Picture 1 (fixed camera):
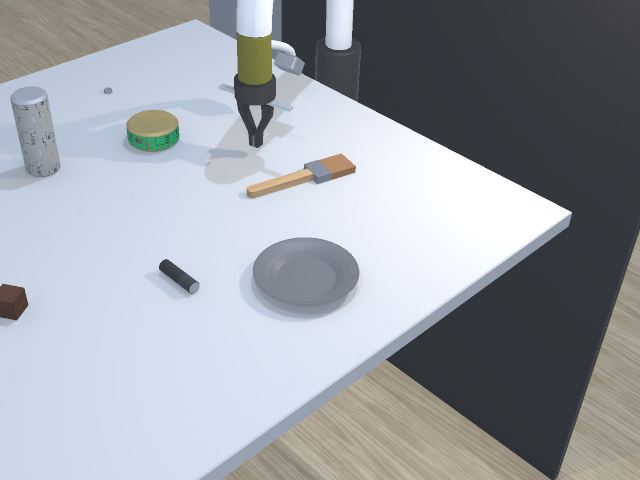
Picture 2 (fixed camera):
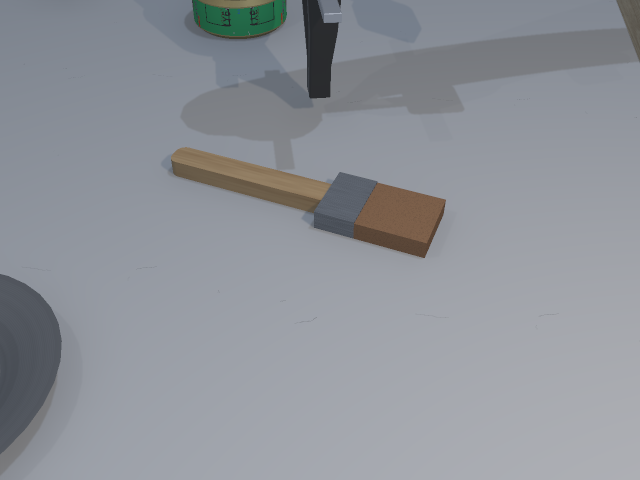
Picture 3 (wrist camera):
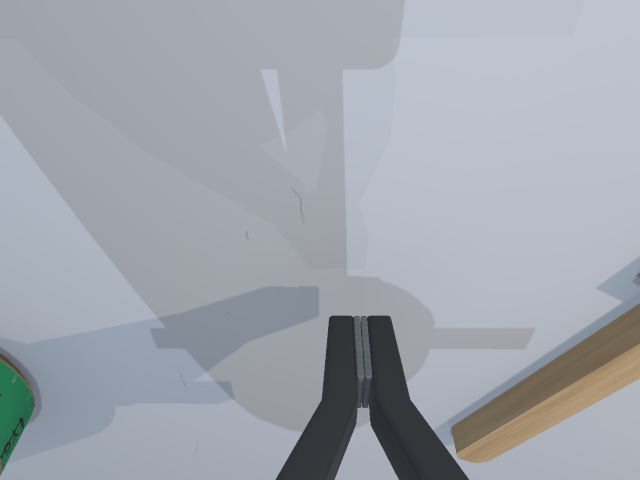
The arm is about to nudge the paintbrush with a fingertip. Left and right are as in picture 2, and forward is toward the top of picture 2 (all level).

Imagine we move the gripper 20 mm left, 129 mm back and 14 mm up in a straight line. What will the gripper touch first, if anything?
Nothing
